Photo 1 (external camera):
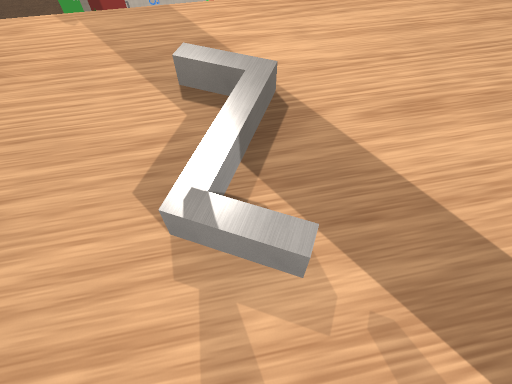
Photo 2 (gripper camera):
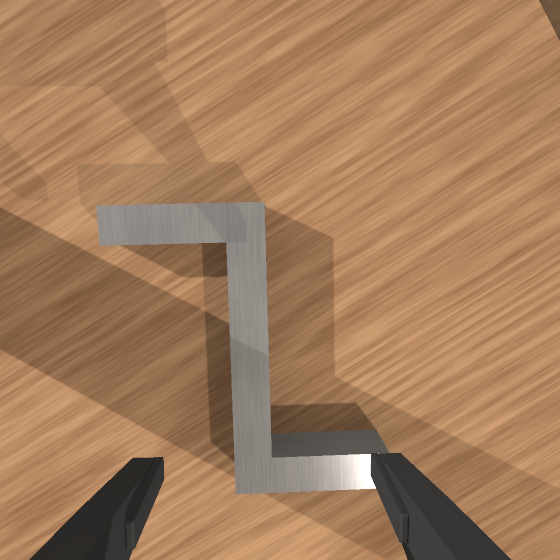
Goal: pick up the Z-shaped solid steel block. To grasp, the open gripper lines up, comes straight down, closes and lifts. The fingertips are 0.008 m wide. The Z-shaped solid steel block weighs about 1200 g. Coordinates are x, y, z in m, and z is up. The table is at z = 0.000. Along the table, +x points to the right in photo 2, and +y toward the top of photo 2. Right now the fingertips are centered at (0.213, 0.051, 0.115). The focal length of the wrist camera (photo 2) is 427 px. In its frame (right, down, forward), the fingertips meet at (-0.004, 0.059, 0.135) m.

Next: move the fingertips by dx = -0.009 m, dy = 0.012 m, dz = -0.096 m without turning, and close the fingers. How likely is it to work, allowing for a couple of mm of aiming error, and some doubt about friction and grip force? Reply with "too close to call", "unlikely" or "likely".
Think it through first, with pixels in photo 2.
Open fingertips: (190, 349) and (311, 348)
Their height above the table: 0.019 m
Way in: clear.
The fingers overlap it by 0.009 m from their tips.
Width at the pads: 0.019 m
Once gripped, the pads press on it head-on.
Weight: about 1200 g
Center of mass: (250, 346), 0.000 m horizontally from the middle of where it's gripped
The pads can hold that.
Answer: likely
